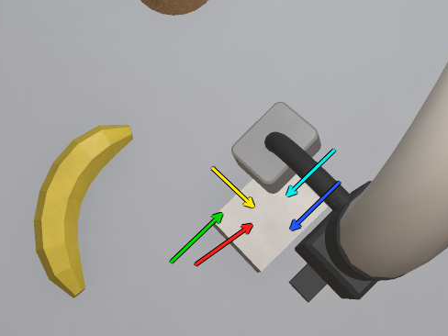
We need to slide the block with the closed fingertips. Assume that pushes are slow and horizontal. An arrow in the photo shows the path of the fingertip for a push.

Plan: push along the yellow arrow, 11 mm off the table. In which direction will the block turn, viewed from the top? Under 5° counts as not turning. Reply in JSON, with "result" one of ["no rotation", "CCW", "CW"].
{"result": "no rotation"}
